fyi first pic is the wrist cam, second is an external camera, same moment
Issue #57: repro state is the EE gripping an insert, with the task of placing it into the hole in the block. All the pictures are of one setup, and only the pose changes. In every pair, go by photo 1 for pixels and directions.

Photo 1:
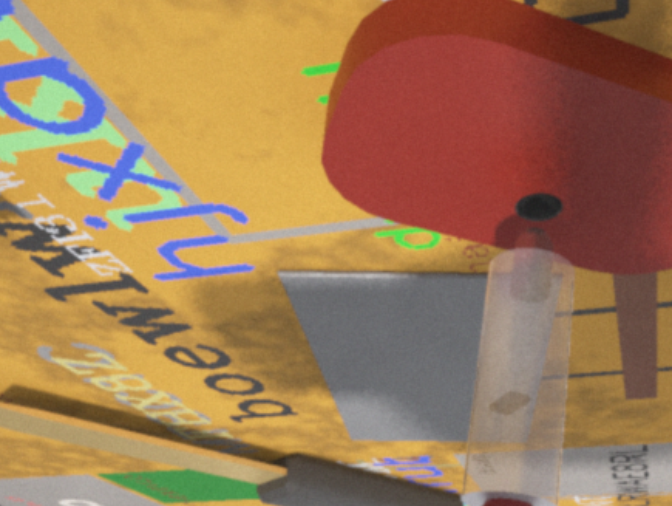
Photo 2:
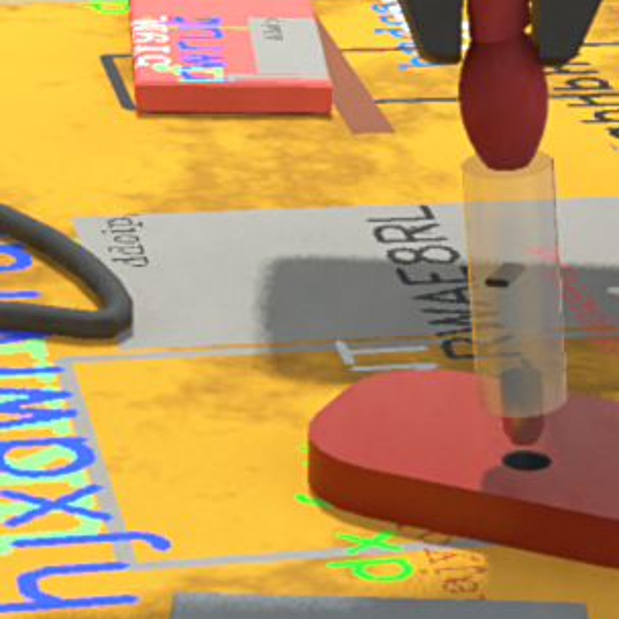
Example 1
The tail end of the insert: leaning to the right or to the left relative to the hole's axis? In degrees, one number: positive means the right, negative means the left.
-6
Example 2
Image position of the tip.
[535, 234]
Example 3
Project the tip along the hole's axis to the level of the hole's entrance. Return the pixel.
[534, 213]

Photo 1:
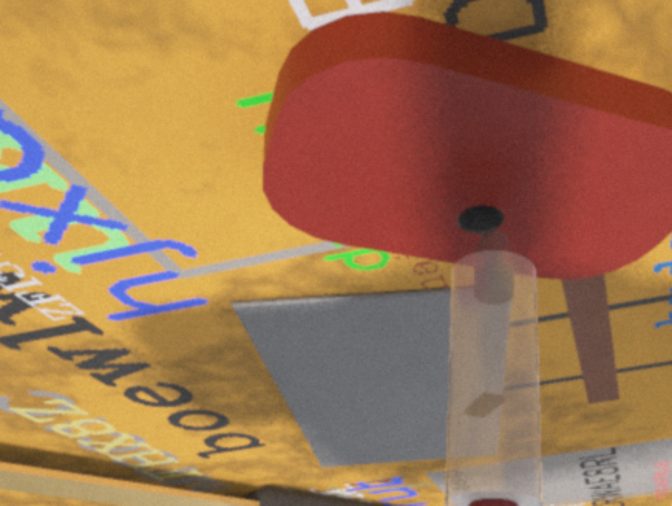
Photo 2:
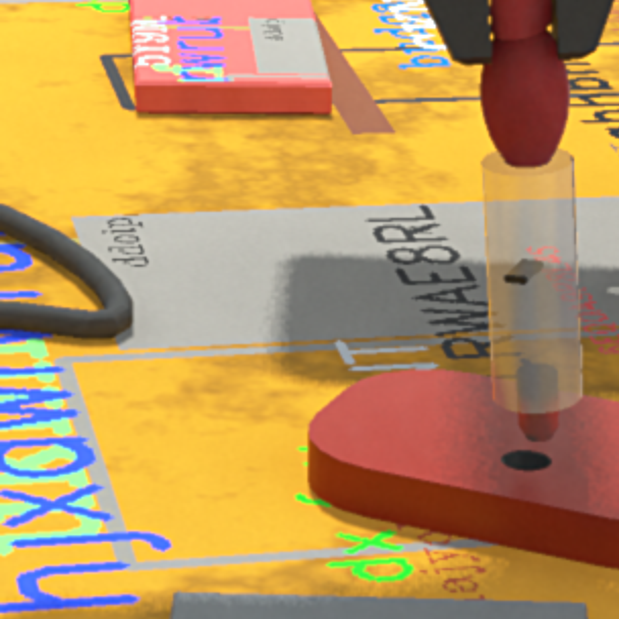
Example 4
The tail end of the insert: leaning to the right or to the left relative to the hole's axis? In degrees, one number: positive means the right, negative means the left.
-5
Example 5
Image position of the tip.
[493, 237]
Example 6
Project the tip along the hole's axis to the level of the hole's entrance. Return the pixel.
[491, 218]

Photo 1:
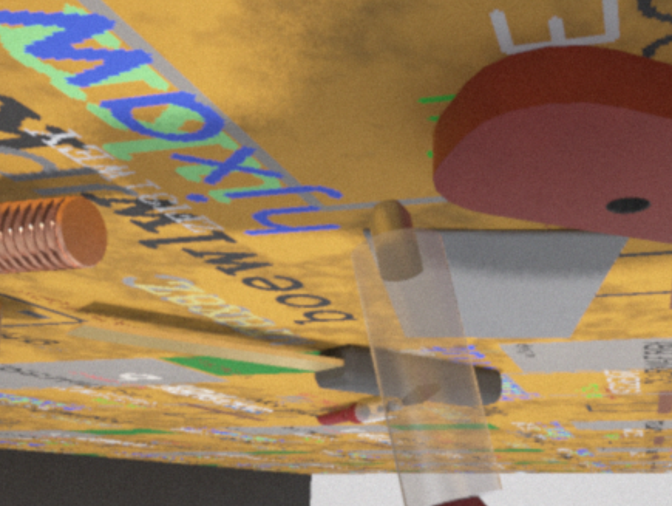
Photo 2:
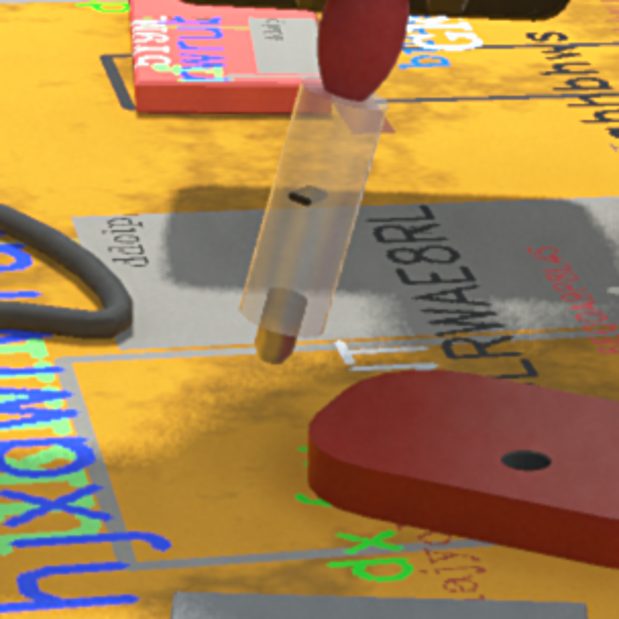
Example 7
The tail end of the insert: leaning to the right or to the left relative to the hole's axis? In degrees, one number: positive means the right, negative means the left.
14
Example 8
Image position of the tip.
[387, 206]
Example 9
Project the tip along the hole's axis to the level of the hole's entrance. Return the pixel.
[388, 157]

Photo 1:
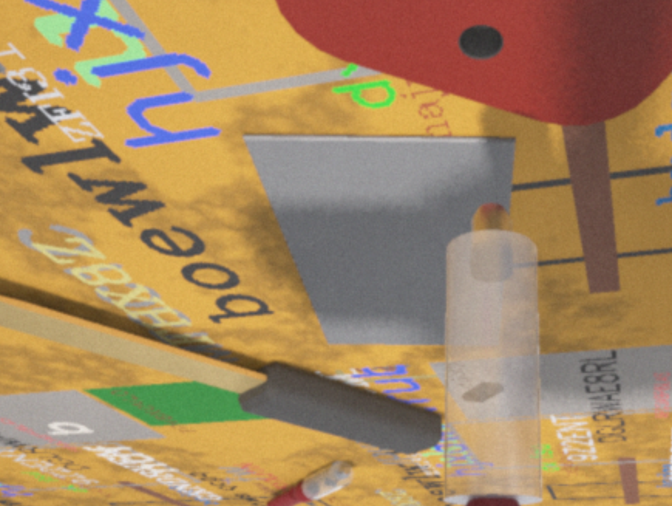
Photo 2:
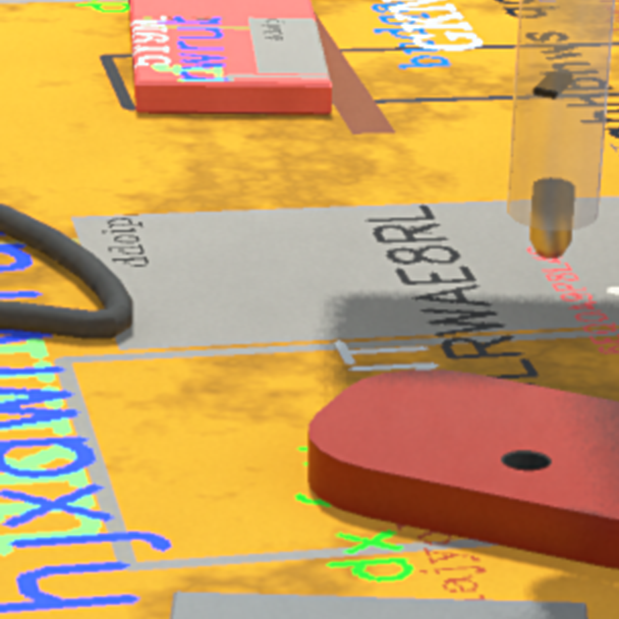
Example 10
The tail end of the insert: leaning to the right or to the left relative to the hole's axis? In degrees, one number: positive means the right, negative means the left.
0
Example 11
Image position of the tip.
[491, 209]
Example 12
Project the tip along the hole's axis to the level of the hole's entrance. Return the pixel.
[491, 42]

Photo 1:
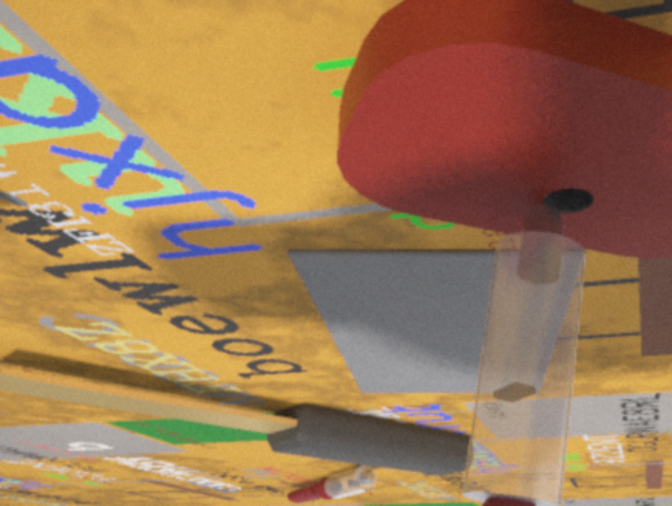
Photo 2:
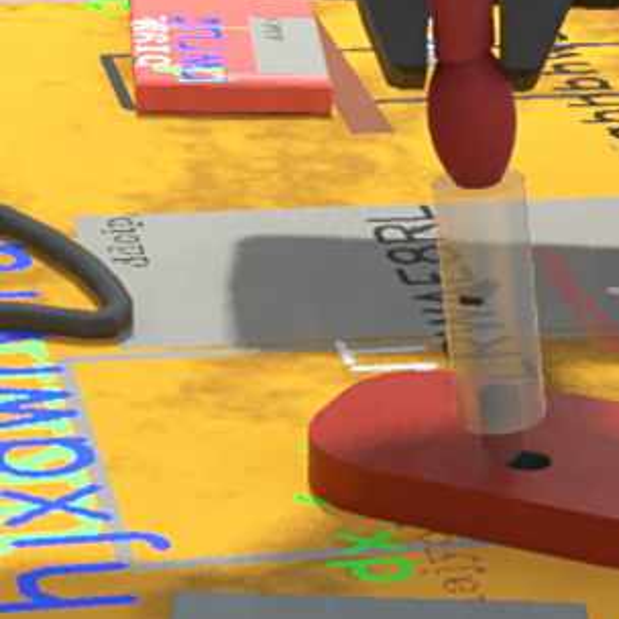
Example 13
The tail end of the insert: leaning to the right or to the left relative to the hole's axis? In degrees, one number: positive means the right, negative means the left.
-8
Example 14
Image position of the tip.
[545, 211]
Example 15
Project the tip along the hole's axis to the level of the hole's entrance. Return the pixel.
[545, 205]
